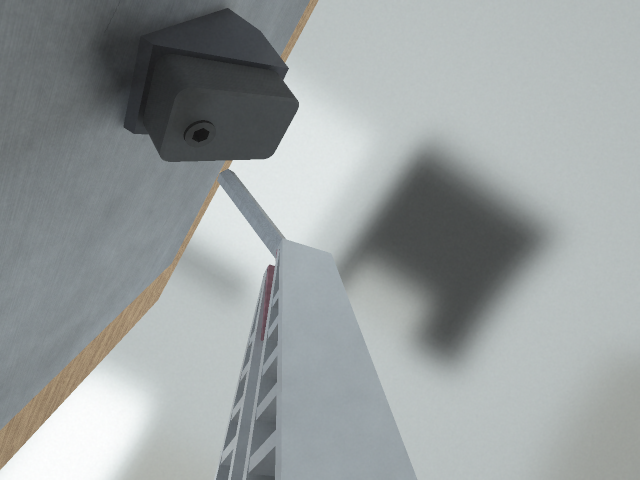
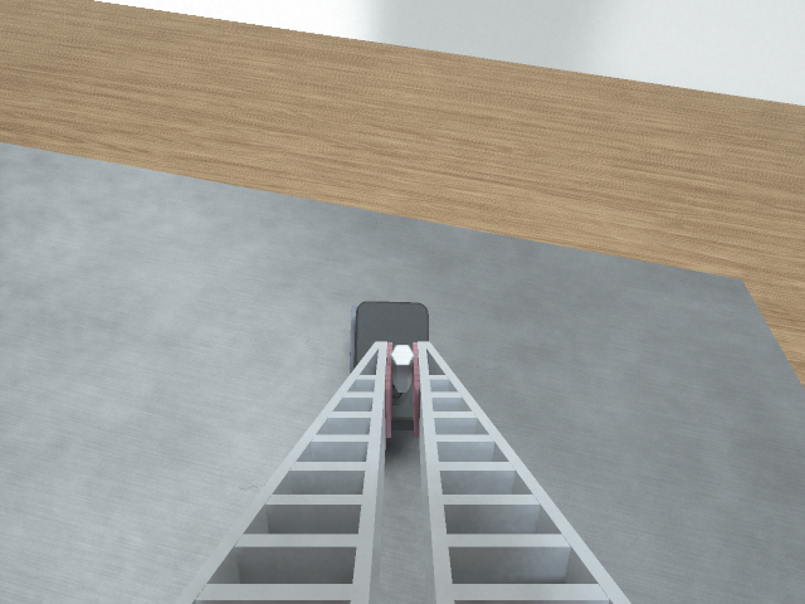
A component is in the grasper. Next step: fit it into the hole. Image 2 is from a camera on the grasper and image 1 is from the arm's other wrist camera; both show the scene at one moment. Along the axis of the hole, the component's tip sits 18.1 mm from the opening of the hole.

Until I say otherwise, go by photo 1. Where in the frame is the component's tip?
[224, 175]
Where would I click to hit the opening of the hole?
[200, 135]
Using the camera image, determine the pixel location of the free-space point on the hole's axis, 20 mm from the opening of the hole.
[225, 177]
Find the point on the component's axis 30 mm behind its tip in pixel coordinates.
[274, 239]
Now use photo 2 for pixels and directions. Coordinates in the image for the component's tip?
[402, 385]
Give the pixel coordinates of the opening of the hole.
[395, 391]
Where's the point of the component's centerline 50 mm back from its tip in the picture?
[402, 363]
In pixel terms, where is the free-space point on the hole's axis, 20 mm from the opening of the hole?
[400, 387]
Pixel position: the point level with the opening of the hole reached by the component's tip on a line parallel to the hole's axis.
[397, 388]
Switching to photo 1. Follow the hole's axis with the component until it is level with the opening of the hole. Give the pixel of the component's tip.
[202, 137]
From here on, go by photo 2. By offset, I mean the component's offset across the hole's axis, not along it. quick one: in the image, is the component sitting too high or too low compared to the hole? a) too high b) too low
a
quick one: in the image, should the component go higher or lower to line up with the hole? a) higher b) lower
b
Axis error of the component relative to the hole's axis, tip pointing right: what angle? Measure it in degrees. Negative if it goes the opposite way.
6
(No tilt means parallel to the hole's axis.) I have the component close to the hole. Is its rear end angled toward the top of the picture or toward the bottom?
Top
